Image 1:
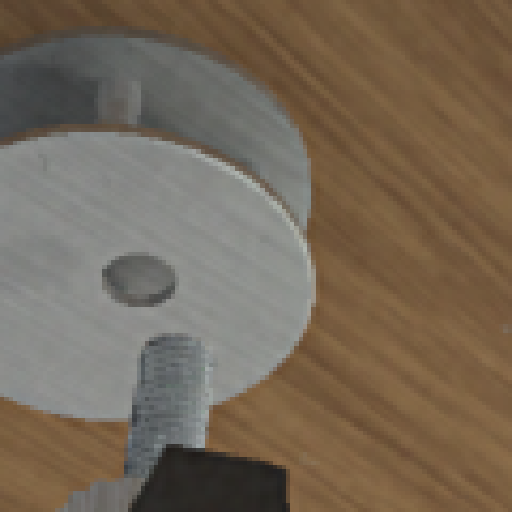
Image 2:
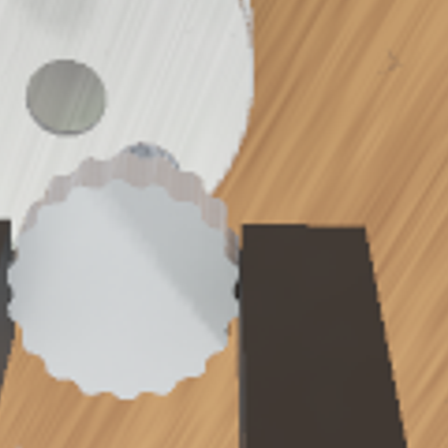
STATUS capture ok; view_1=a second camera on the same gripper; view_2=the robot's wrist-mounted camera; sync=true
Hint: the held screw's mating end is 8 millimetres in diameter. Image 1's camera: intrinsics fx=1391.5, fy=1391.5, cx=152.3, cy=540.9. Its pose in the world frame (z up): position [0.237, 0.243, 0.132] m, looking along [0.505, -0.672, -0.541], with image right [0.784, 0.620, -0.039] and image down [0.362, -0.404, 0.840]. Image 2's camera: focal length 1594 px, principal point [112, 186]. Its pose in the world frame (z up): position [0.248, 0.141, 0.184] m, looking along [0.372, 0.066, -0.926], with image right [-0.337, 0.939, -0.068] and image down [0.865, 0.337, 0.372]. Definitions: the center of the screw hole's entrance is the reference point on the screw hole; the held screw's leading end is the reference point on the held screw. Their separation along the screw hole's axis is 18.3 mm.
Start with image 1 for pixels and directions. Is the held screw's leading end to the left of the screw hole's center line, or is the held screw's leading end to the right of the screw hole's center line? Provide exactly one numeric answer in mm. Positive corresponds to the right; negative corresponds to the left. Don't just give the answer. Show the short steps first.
Tip at [177, 355], screw hole at [138, 281]
Gap along the axis ≈ 18.3 mm
Pushed straight in, it lands at [182, 230]
Its miss has a component of 41.1 px to the right
Scale that way ≈ 8.73 px/mm
Offset = 41.1 / 8.73 = 4.7 mm
Answer: 4.7

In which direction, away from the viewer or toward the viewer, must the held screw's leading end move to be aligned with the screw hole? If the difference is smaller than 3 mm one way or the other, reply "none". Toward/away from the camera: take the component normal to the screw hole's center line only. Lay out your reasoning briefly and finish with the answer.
Image 1: tip at [177, 355], screw hole at [138, 281]
Image 2: tip at [144, 178], screw hole at [65, 98]
Let g be the gap along the axis, d the offset away from image 1's camera, and s the offset to the right in image 1
s ≈ 4.7 mm
In image 1 it looks 7.4 mm out along the axis: 0.73 g + 0.69 d - 0.01 s = 7.4
In image 2 it looks 9.7 mm across the axis (right is positive): -0.84 d + 0.55 s = 9.7
Solving: g = 18.2 mm, d = -8.5 mm
Answer: Away
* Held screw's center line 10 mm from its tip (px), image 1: [168, 430]
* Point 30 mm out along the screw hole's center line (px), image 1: [126, 491]
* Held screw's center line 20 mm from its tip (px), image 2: [130, 247]
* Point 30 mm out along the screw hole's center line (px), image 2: [35, 202]
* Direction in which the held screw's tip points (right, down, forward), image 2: [0.08, -0.30, 0.95]
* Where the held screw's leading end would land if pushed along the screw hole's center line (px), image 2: [152, 117]
